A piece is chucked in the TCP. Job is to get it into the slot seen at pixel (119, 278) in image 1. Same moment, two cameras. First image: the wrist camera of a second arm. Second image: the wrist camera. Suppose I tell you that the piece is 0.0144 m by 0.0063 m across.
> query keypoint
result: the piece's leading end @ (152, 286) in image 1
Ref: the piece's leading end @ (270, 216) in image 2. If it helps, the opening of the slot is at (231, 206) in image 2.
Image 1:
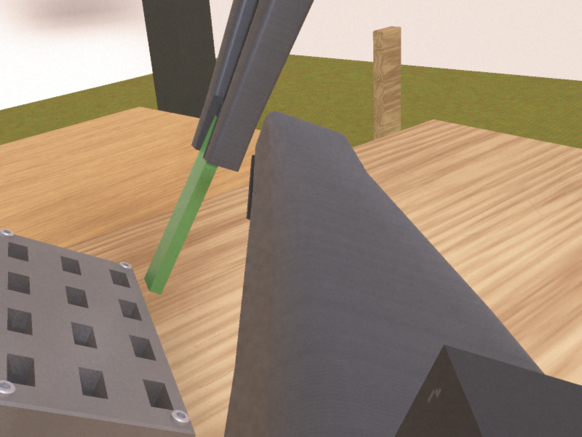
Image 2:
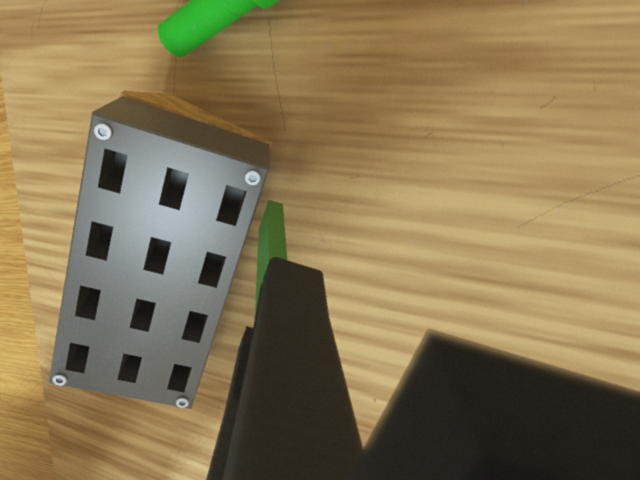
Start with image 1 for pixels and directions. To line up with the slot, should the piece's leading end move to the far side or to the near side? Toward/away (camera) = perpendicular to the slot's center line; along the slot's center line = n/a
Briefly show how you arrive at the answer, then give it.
Image 1: tip at (152, 286), slot at (119, 278)
Image 2: tip at (270, 216), slot at (231, 206)
Let g be the gap along the axis, d the offset away from image 1's camera, and s the offset to the right in image 1
s ≈ 16.1 mm
In image 1 it looks 2.1 mm out along the axis: 0.93 g + 0.36 d - 0.01 s = 2.1
In image 2 it looks 1.1 mm out along the axis: 0.37 g - 0.85 d + 0.38 s = 1.1
Solving: g = 0.1 mm, d = 6.0 mm
Answer: near side
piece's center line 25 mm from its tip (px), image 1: (171, 242)
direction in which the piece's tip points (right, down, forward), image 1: [-0.42, 0.89, 0.18]
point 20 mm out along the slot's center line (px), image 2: (227, 224)
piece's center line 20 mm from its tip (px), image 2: (270, 236)
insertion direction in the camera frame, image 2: [-0.10, -0.43, 0.90]
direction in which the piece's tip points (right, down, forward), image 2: [-0.10, -0.43, 0.90]
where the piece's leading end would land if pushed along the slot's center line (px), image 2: (270, 216)
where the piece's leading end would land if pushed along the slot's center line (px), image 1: (152, 286)
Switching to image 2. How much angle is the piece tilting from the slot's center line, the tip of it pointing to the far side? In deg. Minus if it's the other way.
0
